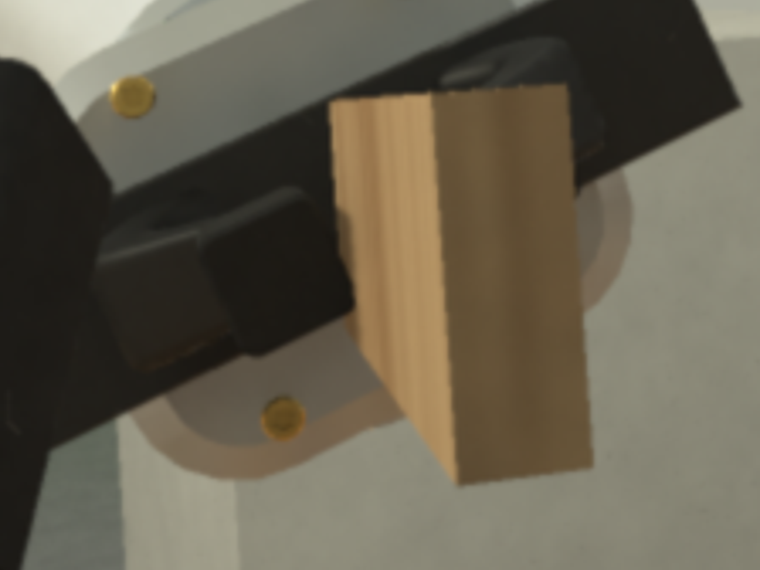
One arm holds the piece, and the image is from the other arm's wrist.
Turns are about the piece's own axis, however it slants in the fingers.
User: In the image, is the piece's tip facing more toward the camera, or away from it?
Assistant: toward

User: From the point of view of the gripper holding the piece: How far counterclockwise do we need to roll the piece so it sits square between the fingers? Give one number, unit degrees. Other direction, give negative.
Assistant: -21
